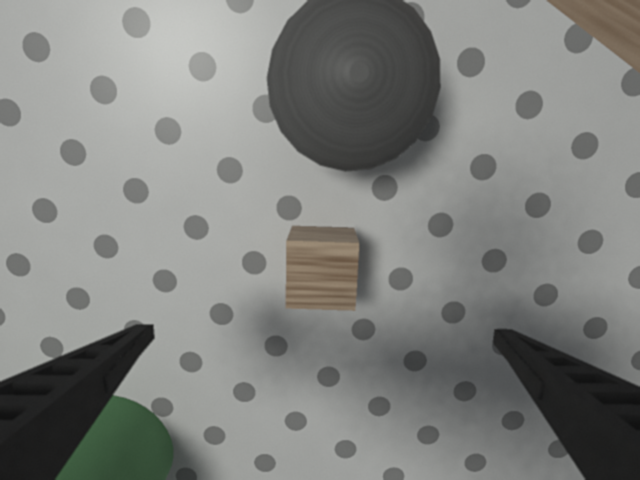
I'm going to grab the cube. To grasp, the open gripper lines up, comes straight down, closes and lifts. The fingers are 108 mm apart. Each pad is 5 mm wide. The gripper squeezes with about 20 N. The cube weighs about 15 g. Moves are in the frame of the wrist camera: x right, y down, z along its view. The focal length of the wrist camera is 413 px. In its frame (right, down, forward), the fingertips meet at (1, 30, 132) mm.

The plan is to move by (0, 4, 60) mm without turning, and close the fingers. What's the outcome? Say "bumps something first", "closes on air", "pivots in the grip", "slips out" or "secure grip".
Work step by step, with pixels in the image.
Open fingertips: (207, 311) and (439, 314)
Their height above the table: 13 mm
Way in: clear.
Between the pads: nothing. They close 6 mm to the side of it.
Answer: closes on air

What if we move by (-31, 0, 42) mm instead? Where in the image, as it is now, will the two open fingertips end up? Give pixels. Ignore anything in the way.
(120, 309) and (376, 312)

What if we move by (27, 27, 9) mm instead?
(244, 404) and (563, 409)

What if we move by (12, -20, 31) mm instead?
(216, 263) and (489, 266)

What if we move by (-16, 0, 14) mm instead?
(124, 321) and (429, 325)

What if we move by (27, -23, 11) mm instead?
(245, 258) and (557, 262)

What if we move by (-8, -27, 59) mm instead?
(188, 244) and (422, 247)

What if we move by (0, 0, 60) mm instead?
(206, 302) and (438, 305)
